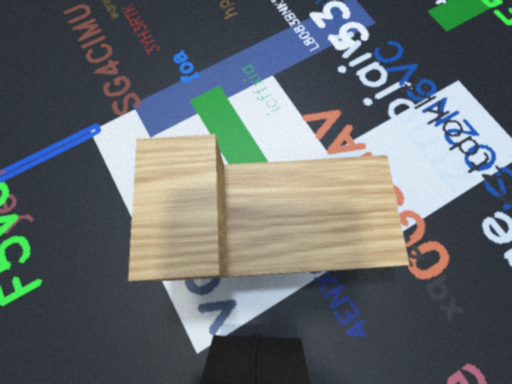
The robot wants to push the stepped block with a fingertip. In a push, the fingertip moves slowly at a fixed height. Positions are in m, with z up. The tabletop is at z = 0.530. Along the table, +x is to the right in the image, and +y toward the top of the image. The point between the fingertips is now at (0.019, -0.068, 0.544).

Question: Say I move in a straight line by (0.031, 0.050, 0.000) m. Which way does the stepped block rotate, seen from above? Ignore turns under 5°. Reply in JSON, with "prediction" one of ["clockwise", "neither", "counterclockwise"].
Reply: {"prediction": "counterclockwise"}

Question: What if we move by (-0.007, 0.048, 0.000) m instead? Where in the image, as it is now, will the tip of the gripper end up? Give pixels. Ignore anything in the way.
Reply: (238, 211)

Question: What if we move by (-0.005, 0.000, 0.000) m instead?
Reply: (242, 347)

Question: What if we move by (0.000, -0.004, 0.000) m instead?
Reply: (256, 359)
